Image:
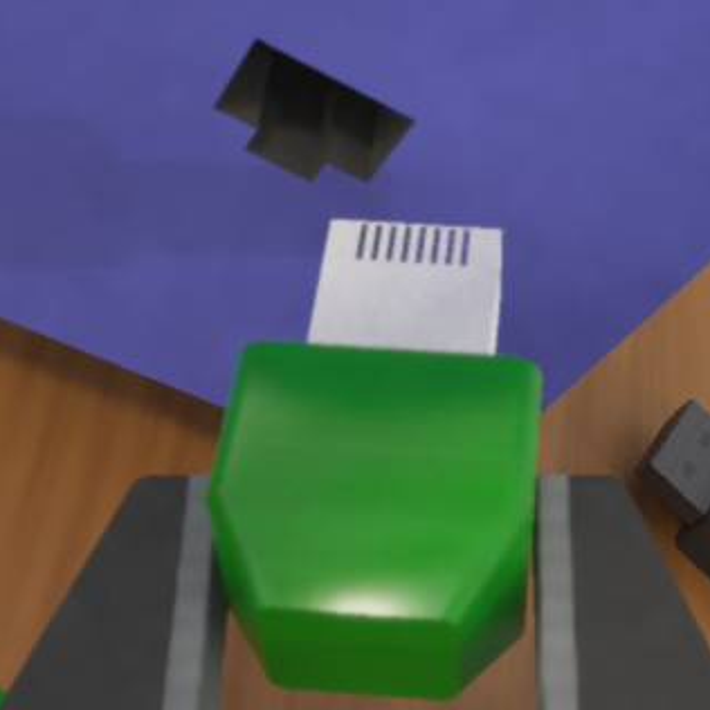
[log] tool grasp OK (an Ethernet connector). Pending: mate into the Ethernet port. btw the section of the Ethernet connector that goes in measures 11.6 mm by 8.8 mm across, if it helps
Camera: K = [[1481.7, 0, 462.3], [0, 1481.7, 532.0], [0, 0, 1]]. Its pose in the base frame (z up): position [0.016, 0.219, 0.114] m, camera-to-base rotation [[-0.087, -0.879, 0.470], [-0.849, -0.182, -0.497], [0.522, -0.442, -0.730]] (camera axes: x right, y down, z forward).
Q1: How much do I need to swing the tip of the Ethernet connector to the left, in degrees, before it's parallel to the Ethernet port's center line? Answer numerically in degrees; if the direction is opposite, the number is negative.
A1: +1.5
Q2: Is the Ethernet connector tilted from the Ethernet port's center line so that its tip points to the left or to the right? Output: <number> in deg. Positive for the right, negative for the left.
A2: +1.5
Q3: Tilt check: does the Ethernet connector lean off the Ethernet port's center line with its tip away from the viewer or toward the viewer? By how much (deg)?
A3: away, 2.7°
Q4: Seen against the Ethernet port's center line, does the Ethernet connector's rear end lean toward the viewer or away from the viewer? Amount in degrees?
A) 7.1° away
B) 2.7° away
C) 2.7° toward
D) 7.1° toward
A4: C
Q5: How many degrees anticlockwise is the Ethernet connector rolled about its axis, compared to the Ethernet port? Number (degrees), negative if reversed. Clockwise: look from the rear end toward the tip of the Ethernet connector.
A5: +31.6
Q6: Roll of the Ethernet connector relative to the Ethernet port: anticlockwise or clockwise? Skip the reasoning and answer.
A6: anticlockwise
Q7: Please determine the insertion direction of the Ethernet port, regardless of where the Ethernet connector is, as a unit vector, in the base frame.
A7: [0.98, -0.18, 0.00]
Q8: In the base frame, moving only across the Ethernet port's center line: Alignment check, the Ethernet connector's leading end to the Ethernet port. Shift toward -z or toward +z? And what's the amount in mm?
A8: +z, 2.7 mm
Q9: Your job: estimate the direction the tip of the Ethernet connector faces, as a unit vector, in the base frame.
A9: [0.98, -0.22, -0.03]
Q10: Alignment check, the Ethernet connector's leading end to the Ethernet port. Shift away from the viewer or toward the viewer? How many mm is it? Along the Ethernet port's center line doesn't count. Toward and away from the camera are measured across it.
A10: toward, 6.4 mm
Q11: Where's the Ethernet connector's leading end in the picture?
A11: (417, 258)
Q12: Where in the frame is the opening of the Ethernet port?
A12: (314, 114)
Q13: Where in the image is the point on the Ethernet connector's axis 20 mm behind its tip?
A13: (385, 482)
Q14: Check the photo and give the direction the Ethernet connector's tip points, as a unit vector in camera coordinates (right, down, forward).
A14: [0.08, -0.80, 0.59]
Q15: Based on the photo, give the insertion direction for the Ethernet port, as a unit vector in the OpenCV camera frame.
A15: [0.07, -0.83, 0.55]
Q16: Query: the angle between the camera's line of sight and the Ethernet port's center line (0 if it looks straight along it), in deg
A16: 41.7°
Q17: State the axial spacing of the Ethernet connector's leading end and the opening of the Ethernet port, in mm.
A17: 5.4 mm
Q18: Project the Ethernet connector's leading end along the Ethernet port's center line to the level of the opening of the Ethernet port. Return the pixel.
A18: (424, 203)
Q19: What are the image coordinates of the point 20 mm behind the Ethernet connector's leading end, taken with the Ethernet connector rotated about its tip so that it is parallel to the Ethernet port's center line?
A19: (391, 492)
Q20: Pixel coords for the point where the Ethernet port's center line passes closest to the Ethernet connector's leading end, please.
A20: (304, 170)
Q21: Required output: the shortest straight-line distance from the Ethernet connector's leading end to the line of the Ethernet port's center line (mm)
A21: 10.6 mm
